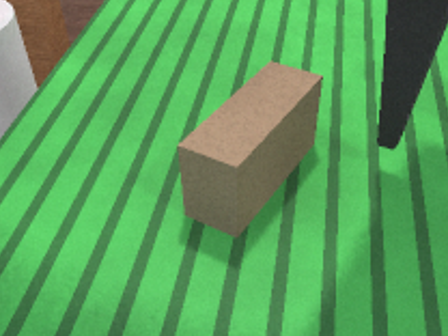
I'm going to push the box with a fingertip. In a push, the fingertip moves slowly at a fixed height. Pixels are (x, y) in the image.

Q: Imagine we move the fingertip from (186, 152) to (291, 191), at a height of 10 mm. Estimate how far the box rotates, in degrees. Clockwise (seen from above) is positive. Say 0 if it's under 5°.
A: -52
